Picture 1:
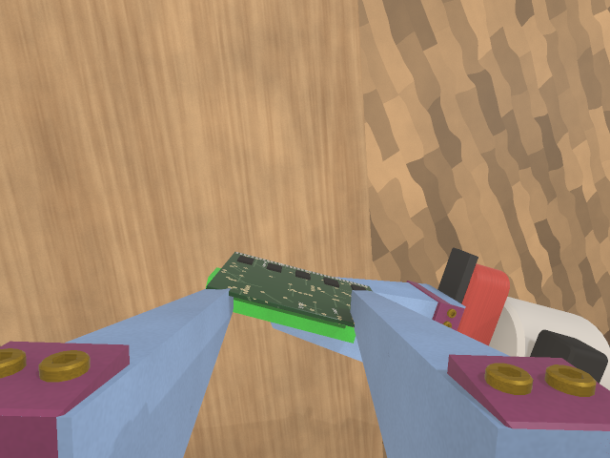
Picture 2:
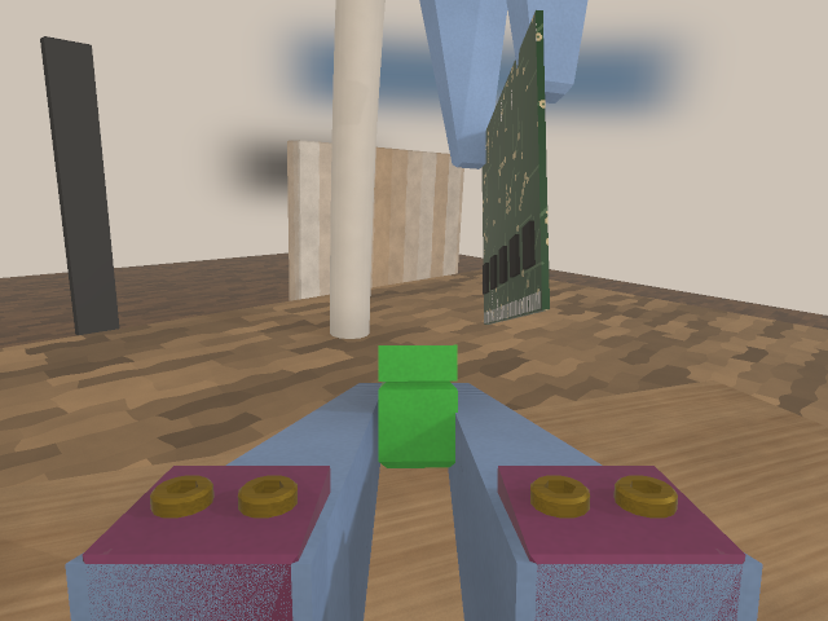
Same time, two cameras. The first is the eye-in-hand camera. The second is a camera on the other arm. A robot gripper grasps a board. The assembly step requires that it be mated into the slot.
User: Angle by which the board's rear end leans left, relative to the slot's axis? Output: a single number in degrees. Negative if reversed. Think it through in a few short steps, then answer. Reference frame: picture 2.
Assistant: Leading end at (508,319)
50 mm back along its center line: (505,138)
If it were straight, that would be at (505,138)
The difference has a component of 0.0 px right
At about 3.66 px/mm, that's 0.0 / 3.66 = 0.0 mm
Its rear end leans asin(0.0 / 50) = 0° that way
=> 0
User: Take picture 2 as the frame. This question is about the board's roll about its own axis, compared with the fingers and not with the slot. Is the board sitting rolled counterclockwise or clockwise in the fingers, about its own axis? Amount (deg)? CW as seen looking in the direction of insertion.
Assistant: Clockwise, 13°
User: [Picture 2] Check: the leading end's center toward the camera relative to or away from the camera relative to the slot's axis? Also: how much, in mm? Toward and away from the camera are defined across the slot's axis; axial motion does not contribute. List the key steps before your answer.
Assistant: Picture 2: leading end at (508,319), slot at (412,345)
Picture 1: leading end at (302,270), slot at (281,310)
Let g be the gap along the axis, d the offset away from picture 2's camera, and s the offset to the right in picture 2
s ≈ 26.2 mm
In picture 2 it looks 7.0 mm out along the axis: 1.0 g = 7.0
In picture 1 it looks 8.1 mm across the axis (right is positive): -0.96 d + 0.26 s = 8.1
Solving: g = 7.0 mm, d = -1.3 mm
=> Toward, 1.3 mm
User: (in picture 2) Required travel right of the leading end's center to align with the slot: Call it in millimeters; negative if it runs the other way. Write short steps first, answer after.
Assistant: Leading end at (508,319), slot at (412,345)
Gap along the axis ≈ 7.0 mm
Pushed straight in, it lands at (509,345)
Its miss has a component of 96.6 px right
Scale that way ≈ 3.68 px/mm
Offset = 96.6 / 3.68 = 26.2 mm
=> -26.2
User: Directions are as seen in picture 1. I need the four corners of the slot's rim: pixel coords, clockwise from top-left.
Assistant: (219,292), (344,325), (343,328), (218,295)
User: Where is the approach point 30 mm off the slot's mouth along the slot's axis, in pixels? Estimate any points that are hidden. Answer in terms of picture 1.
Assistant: (279,332)
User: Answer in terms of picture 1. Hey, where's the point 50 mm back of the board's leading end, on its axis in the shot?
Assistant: (304,300)
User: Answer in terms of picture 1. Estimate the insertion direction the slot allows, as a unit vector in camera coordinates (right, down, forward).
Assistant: [-0.02, -0.13, 0.99]
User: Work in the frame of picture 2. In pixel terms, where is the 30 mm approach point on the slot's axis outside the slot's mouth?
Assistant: (412,238)
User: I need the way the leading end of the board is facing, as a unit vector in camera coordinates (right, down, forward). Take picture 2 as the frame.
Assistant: [0.01, 1.00, -0.07]
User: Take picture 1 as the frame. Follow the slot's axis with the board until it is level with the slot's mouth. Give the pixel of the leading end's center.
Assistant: (302,267)
